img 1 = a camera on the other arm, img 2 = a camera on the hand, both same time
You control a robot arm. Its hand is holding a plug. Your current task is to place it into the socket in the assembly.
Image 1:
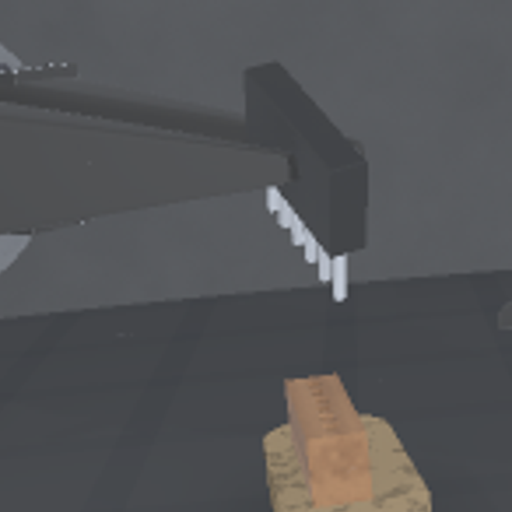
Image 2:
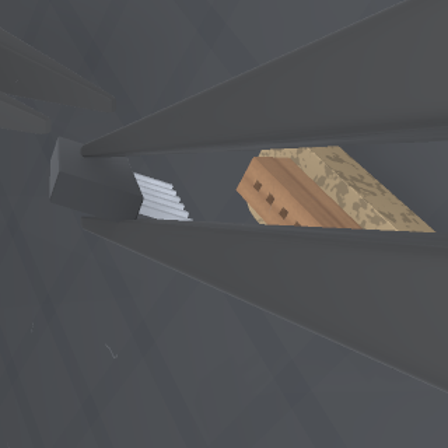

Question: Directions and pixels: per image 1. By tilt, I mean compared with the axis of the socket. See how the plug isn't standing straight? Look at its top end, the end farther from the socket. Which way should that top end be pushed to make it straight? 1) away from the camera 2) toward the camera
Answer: 1
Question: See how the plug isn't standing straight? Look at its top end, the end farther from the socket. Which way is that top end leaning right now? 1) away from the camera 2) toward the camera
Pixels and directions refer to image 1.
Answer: 2
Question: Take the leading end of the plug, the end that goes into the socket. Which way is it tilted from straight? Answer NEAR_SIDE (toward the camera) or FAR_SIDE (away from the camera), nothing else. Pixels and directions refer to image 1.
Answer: FAR_SIDE
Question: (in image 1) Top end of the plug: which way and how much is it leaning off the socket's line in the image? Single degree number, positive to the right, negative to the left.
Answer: 3°
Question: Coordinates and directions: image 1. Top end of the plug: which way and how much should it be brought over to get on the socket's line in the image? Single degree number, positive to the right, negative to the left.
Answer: -3°
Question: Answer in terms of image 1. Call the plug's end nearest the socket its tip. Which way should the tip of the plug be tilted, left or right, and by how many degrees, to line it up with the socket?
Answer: Right, 3 degrees
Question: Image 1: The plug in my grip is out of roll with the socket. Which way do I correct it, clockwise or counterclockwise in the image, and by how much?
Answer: Clockwise, by 17°.
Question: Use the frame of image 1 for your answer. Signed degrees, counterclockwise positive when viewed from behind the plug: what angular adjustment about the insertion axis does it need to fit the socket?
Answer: -17
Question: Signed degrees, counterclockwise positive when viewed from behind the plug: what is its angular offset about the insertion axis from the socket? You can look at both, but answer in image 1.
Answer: +17
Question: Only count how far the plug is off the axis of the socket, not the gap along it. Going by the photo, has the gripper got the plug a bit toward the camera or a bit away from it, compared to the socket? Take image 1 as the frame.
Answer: A bit toward the camera, 5.2 mm.
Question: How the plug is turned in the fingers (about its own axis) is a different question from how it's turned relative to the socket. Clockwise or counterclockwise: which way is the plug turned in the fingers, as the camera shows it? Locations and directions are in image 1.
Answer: clockwise
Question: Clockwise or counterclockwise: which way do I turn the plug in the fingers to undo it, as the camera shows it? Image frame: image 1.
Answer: counterclockwise
